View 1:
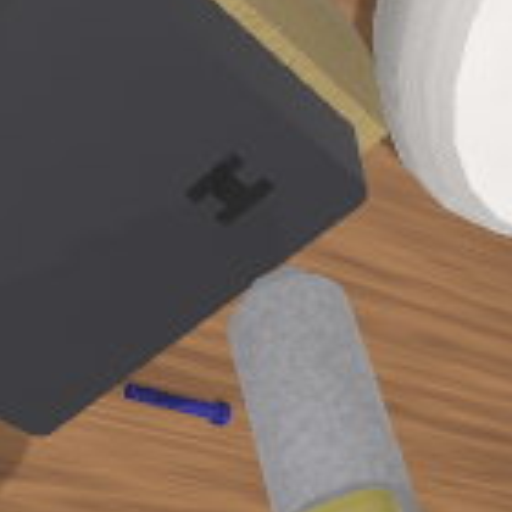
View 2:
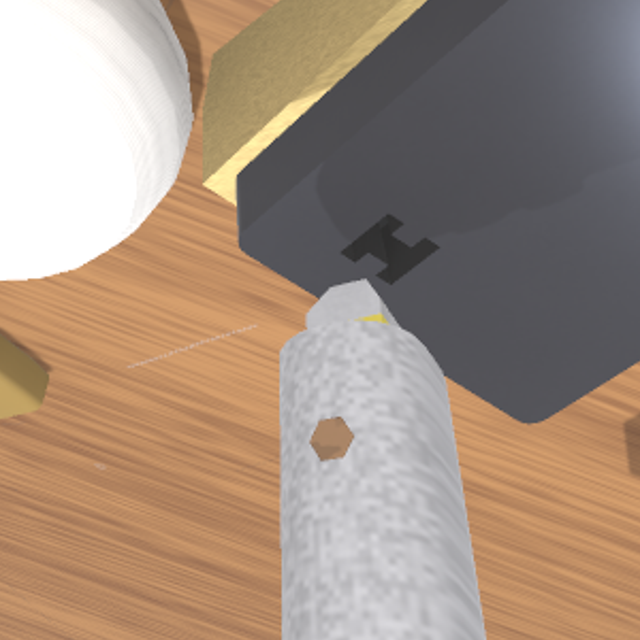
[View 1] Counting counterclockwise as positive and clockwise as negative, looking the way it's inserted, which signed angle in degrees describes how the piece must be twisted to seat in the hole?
23°
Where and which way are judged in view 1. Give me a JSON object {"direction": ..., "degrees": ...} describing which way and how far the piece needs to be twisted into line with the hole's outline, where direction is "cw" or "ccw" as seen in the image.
{"direction": "ccw", "degrees": 23}
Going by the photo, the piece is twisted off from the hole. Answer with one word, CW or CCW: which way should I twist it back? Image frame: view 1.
CCW
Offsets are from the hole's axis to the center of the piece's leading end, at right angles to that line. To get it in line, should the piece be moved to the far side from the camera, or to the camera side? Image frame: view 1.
To the camera side, 5.9 mm.
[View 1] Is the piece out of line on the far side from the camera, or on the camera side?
On the far side from the camera, 5.9 mm.
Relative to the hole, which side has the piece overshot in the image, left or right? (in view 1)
Right
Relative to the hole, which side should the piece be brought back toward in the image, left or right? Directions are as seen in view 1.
Left
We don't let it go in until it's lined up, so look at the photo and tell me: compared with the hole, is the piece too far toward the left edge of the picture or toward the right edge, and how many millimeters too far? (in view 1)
Toward the right edge, 4.1 mm
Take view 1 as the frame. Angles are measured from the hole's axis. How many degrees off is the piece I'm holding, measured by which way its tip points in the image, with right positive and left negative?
-5°
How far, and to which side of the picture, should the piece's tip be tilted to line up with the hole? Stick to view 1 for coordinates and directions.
5° to the right
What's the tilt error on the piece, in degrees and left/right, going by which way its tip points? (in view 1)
5° left
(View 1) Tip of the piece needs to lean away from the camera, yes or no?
No
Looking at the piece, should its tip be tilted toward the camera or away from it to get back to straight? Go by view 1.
toward
